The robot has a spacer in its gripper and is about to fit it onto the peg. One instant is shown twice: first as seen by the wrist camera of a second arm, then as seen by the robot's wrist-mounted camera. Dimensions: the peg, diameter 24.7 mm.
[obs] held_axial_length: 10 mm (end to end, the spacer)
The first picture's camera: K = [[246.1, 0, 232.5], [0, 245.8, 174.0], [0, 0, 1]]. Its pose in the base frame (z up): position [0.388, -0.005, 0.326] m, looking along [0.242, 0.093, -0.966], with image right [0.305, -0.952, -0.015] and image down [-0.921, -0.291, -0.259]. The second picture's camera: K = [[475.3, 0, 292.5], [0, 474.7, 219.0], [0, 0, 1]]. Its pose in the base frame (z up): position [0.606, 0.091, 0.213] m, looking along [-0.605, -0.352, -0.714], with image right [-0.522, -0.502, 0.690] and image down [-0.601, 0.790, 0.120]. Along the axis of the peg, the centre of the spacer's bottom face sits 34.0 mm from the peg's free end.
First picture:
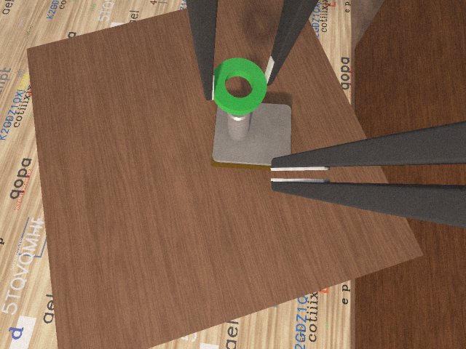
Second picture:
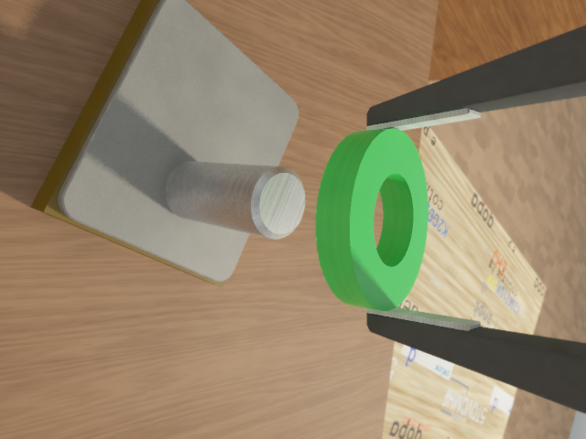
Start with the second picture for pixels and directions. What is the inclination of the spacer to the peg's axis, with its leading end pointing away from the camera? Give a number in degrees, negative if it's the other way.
-9

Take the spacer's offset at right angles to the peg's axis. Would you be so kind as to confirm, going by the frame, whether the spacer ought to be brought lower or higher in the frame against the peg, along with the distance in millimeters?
Higher, 1.0 mm

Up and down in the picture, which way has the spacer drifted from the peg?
Down

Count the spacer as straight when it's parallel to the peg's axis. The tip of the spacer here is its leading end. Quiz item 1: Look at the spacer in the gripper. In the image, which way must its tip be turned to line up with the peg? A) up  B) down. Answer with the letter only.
A
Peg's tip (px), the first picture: [238, 108]
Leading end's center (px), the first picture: [237, 89]
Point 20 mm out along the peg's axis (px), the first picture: [238, 98]
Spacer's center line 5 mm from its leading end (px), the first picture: [238, 86]
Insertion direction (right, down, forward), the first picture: [0.02, 0.26, 0.97]
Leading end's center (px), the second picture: [363, 218]
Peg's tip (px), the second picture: [283, 203]
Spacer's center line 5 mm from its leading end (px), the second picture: [379, 219]
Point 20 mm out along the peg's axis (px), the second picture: [327, 209]
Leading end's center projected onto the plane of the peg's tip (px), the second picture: [282, 206]
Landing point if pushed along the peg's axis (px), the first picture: [237, 108]

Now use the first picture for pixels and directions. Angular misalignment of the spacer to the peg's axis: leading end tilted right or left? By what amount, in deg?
Left, 7°
